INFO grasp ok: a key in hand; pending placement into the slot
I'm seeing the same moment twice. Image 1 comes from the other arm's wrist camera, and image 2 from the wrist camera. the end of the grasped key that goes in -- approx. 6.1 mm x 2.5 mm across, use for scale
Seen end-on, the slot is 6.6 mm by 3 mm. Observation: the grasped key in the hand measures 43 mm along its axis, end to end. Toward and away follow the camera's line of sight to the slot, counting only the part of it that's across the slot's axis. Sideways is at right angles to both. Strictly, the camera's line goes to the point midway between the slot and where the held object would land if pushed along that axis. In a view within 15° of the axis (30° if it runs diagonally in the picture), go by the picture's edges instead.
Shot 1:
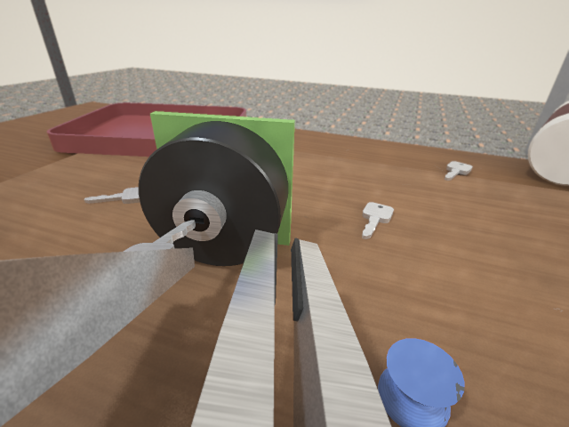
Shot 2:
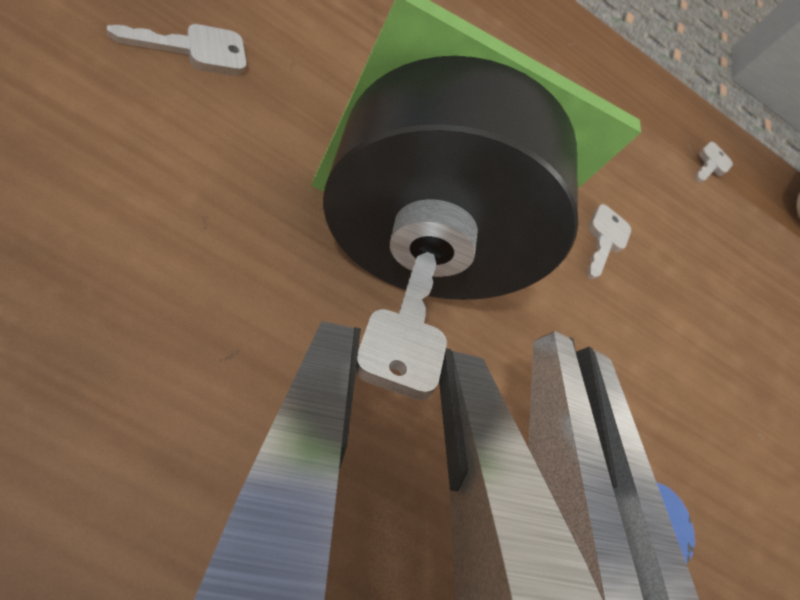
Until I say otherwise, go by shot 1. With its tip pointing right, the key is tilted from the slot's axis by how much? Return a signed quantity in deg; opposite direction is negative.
12
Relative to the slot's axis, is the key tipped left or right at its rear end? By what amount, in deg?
left, 12 degrees
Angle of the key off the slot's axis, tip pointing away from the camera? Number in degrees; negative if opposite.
3
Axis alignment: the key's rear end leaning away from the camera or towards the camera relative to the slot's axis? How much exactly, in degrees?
towards, 3 degrees
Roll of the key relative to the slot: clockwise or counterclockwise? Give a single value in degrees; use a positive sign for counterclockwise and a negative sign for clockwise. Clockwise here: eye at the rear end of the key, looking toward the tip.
11
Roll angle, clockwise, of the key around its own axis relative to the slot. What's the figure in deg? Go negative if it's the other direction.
-11
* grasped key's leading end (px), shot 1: (193, 222)
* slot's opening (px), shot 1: (196, 220)
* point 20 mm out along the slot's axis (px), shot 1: (177, 247)
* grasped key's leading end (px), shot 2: (429, 256)
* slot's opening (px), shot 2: (431, 250)
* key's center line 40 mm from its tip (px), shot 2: (395, 375)
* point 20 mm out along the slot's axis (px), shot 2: (420, 313)
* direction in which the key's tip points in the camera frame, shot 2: [0.22, -0.69, 0.70]
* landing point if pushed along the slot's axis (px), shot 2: (430, 249)
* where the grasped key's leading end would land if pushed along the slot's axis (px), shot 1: (195, 220)
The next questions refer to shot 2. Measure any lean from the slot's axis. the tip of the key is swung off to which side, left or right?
right
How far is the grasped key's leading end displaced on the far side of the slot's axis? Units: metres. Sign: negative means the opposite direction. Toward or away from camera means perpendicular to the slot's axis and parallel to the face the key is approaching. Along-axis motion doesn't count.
-0.0004
